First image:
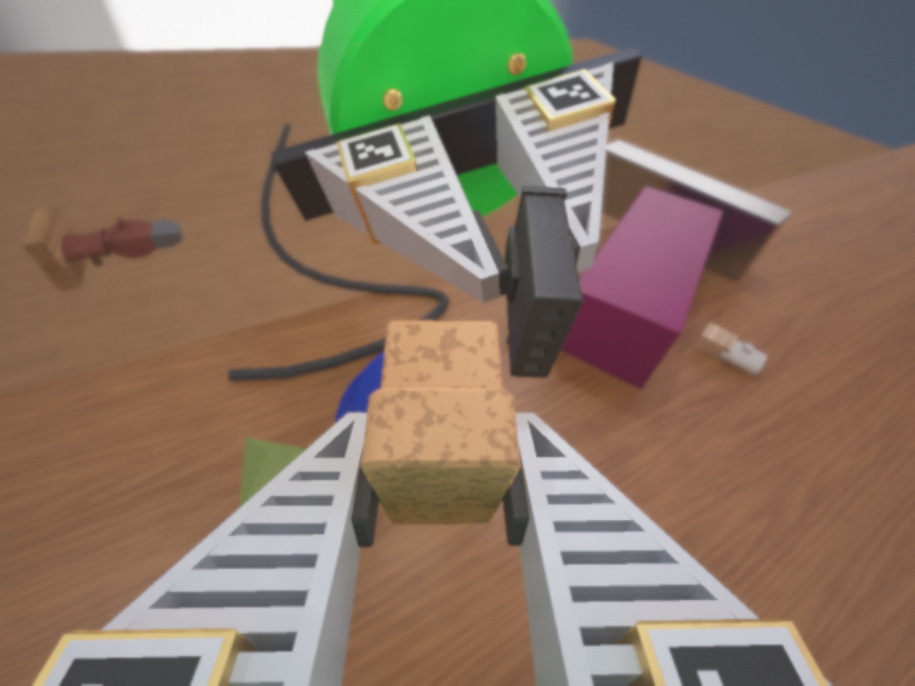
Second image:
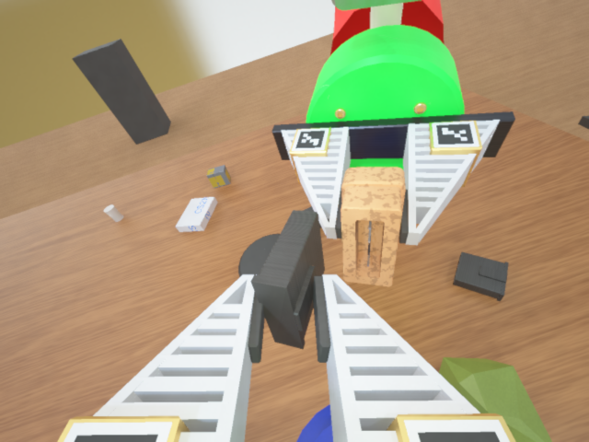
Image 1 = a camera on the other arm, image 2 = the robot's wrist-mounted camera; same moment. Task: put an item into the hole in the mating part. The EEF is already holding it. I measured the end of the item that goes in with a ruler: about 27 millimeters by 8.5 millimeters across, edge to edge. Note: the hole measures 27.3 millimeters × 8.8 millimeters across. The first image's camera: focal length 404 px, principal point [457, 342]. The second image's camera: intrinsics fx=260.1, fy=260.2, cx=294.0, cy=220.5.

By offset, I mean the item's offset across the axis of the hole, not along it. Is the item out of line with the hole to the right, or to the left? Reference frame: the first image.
right

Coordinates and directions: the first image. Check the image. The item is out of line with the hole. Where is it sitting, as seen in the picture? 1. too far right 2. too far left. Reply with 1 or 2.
1

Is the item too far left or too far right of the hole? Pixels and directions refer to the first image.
right

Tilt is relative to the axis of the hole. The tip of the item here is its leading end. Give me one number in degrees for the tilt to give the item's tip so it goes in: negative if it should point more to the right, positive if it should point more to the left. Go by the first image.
-3°

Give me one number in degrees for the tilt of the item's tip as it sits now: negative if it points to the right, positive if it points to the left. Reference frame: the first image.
+3°

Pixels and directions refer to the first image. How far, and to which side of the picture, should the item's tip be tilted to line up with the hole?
3° to the right

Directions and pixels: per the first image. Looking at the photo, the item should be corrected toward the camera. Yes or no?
No

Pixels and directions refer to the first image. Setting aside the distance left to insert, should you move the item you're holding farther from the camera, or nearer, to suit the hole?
Farther

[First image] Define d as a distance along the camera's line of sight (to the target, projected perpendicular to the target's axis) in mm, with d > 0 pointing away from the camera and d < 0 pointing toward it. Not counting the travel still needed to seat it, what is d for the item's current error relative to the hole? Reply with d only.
-3.0
